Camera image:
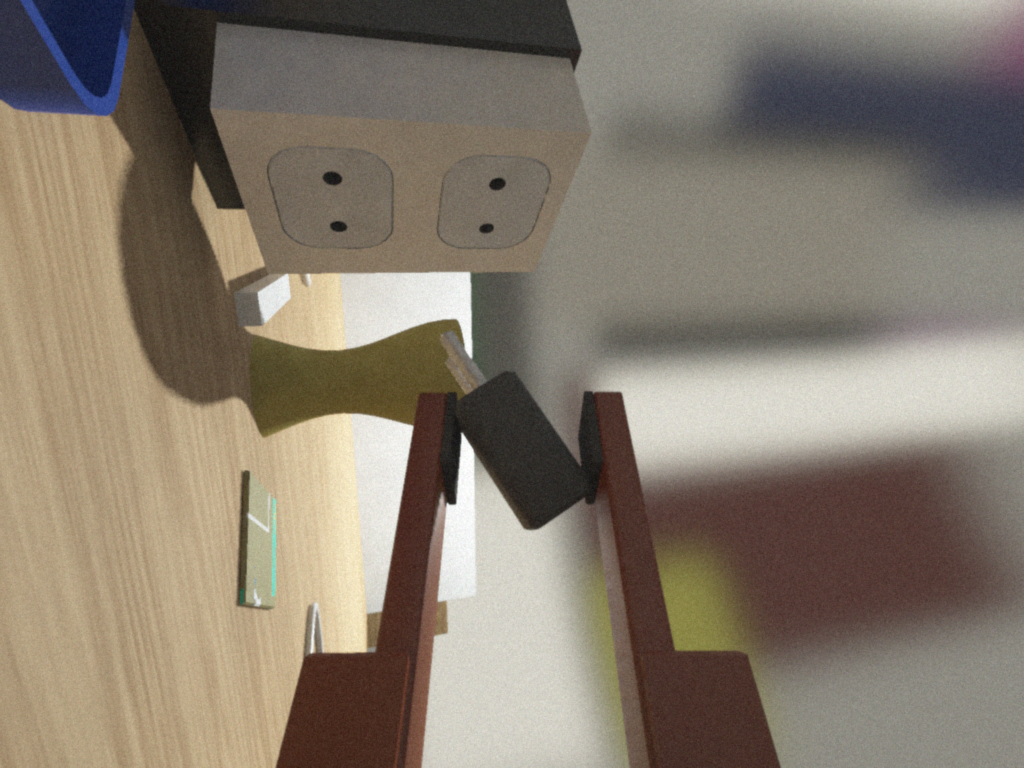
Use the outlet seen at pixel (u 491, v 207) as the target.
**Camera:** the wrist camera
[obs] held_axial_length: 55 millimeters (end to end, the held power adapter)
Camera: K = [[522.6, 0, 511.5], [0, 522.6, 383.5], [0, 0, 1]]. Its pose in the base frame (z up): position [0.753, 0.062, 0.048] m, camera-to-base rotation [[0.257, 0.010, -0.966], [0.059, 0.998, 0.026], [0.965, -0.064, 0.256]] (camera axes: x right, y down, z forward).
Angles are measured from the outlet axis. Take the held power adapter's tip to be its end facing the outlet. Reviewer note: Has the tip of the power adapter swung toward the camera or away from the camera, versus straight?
The tip has swung 8° toward the camera.
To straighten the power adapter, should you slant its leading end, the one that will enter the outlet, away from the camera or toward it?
away
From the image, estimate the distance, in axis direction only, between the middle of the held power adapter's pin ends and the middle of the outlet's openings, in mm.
41.3
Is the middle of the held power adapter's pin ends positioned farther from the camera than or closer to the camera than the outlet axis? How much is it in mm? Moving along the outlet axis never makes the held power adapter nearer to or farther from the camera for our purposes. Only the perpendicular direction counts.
6.6 mm farther
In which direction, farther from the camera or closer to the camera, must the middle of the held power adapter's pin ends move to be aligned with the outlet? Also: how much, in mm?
6.6 mm closer
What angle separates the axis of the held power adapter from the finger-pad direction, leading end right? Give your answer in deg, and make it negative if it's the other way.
-33
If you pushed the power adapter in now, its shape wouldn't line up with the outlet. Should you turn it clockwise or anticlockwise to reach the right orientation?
Turn it clockwise.
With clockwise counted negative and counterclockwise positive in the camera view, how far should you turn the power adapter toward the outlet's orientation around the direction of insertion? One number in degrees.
-12°
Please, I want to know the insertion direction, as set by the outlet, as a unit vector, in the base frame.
[-0.41, -0.91, 0.00]
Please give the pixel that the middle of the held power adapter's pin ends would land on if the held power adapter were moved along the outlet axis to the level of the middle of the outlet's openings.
(433, 230)
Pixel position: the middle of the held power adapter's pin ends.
(448, 347)
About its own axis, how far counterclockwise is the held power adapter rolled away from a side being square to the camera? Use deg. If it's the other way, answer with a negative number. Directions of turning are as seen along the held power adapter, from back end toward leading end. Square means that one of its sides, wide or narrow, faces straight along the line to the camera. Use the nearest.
-7
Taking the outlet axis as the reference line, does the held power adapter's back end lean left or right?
right
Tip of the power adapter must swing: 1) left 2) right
2
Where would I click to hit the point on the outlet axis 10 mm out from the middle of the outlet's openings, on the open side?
(496, 234)
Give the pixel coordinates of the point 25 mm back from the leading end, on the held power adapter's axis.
(496, 419)
